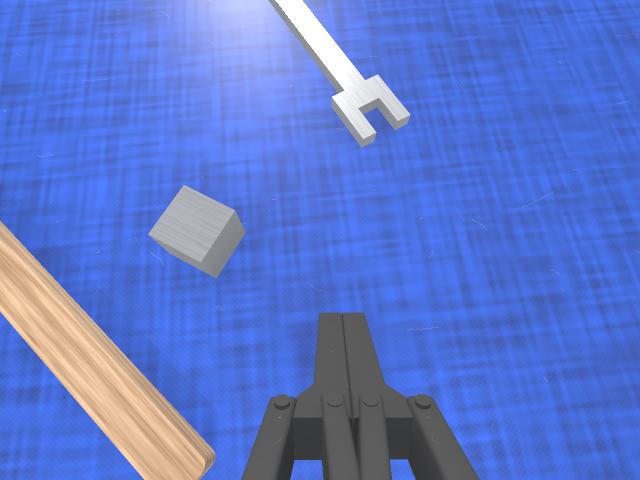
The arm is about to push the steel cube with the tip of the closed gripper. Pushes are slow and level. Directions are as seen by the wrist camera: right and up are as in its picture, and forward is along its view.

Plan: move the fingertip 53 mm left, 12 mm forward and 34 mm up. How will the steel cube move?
It slides along with almost no turn.

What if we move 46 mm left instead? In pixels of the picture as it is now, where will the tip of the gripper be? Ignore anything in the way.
(232, 329)

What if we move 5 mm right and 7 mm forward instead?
(352, 325)
